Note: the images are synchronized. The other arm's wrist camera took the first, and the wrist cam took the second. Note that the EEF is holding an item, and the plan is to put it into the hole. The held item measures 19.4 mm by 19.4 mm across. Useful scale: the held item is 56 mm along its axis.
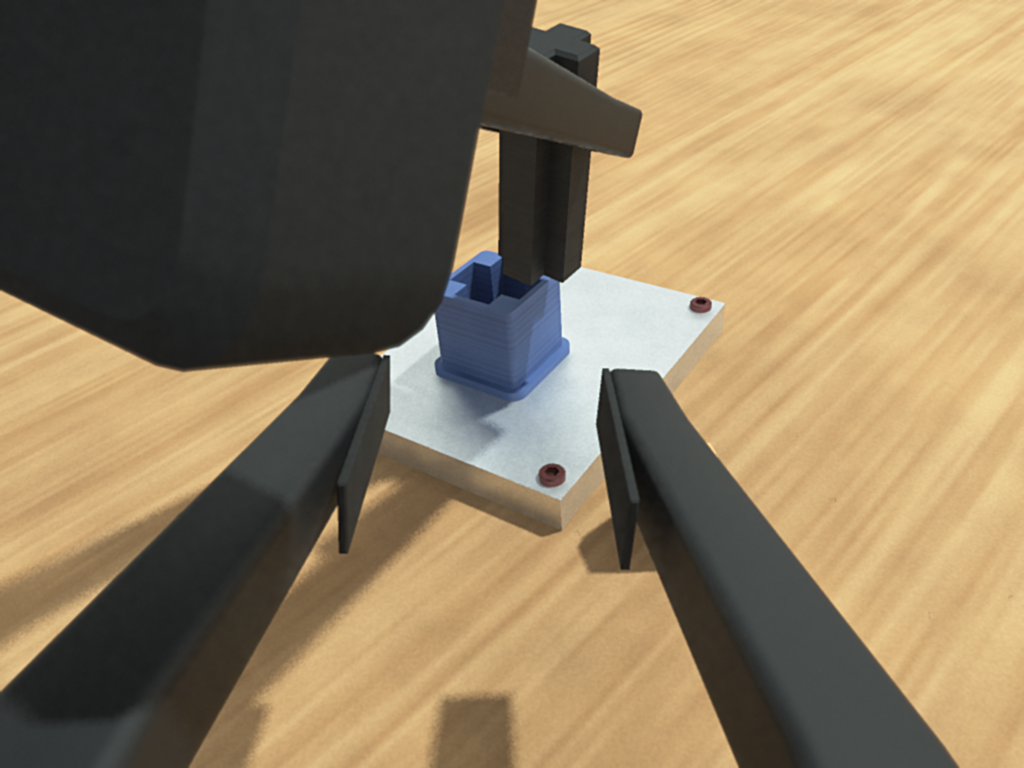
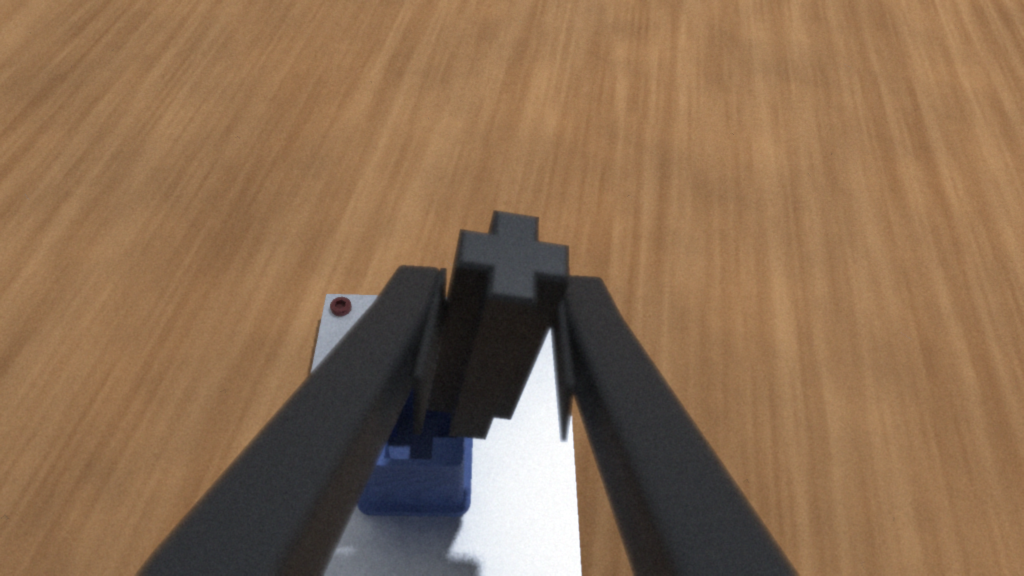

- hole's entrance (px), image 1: [495, 280]
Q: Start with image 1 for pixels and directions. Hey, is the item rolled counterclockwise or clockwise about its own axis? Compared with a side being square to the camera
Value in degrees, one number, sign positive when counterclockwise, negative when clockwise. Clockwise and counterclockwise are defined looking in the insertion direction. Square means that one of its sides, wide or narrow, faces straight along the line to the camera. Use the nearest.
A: -33
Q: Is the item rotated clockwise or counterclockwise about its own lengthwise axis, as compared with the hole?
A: clockwise
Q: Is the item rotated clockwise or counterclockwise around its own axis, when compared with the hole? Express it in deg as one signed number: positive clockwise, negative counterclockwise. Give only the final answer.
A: 2
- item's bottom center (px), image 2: [470, 400]
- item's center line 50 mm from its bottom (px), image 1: [548, 68]
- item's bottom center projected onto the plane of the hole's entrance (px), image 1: [540, 292]
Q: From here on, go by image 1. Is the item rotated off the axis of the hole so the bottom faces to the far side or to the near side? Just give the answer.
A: far side
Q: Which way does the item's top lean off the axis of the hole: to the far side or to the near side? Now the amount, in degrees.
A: near side, 7°
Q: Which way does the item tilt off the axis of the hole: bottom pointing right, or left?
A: left
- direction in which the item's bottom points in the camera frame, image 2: [-0.18, 0.57, 0.80]
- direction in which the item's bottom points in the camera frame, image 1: [-0.02, 0.74, 0.68]
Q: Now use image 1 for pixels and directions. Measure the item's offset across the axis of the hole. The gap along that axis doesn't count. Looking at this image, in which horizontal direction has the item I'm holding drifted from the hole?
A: To the right.
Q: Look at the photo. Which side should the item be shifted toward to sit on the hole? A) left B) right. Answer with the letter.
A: A
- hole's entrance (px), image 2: [411, 416]
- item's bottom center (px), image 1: [539, 264]
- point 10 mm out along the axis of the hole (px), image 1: [492, 246]
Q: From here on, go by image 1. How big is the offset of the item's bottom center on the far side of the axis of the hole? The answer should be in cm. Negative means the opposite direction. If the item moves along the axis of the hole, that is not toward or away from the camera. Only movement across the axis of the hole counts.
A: -0.8
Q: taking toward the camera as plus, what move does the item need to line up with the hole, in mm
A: -8 mm
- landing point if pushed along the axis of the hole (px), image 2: [469, 417]
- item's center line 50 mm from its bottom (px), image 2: [508, 273]
